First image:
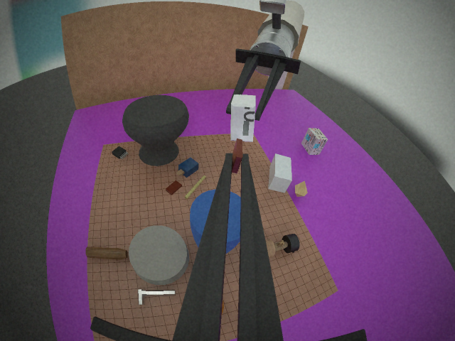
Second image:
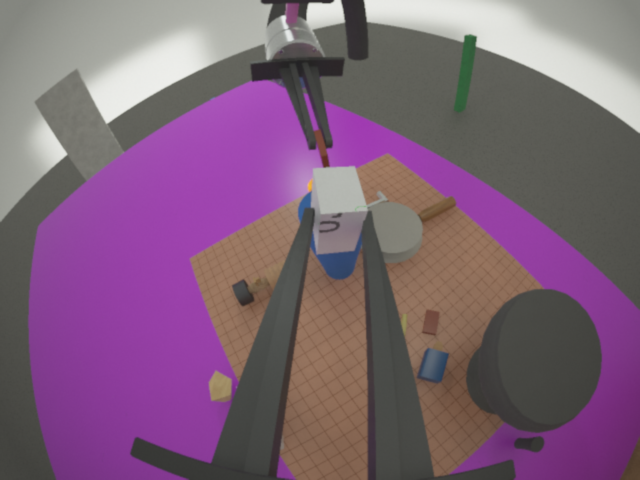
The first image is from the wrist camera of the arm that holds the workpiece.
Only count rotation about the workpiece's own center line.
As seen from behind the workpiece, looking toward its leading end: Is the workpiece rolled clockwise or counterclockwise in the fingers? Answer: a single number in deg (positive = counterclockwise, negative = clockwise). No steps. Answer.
-12

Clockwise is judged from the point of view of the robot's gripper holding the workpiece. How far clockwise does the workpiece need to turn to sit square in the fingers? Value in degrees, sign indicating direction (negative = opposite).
-12

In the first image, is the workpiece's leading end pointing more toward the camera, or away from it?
Away

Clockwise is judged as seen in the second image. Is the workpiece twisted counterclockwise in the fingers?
Yes

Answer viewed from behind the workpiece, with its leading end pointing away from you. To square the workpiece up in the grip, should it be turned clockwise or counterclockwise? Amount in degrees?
12° counterclockwise
